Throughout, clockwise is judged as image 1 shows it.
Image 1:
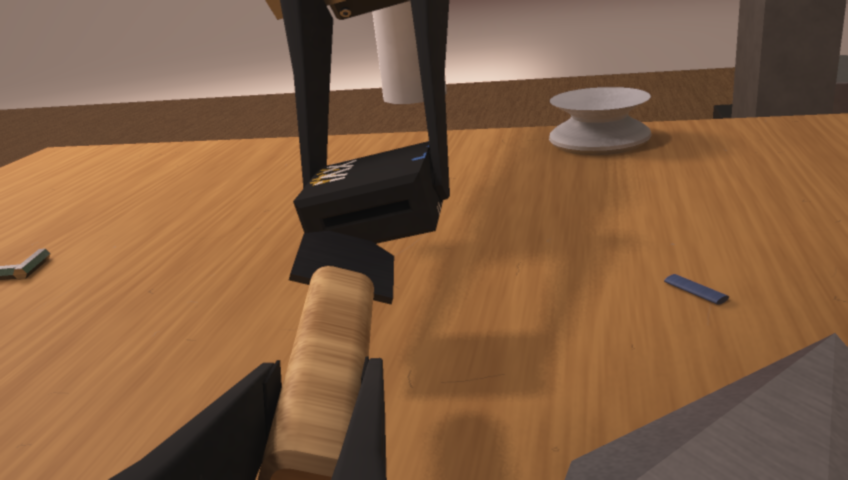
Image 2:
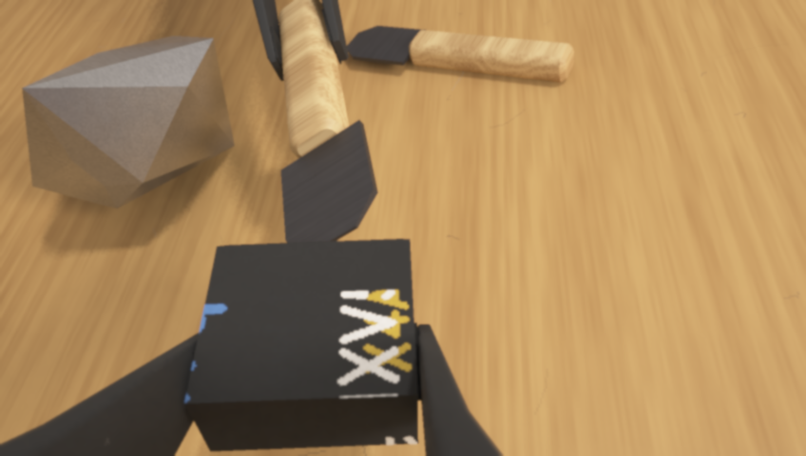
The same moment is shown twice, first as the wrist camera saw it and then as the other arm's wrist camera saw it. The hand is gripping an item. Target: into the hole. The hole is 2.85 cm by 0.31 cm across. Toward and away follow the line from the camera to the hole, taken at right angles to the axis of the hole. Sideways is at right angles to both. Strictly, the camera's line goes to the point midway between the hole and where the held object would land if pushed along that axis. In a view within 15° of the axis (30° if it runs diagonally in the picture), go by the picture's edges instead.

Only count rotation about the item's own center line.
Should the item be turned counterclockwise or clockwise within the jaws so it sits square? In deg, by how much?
Counterclockwise, 18°
